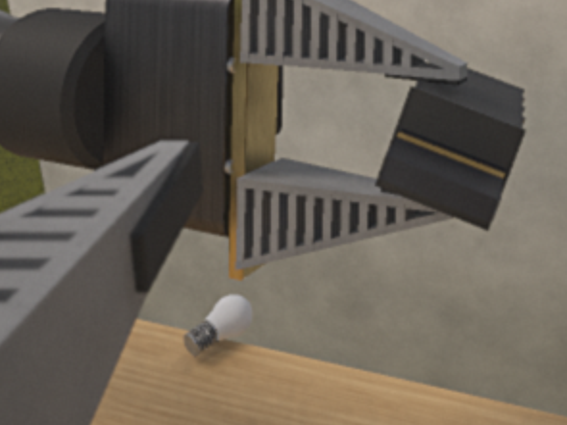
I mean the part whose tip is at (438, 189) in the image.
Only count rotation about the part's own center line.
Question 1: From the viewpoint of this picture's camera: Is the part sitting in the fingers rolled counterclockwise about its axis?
no

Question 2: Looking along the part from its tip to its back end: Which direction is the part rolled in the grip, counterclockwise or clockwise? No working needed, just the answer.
clockwise

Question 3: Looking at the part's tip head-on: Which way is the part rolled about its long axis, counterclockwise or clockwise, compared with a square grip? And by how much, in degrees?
17° clockwise

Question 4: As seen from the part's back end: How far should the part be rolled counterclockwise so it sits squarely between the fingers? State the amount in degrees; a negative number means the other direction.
-17
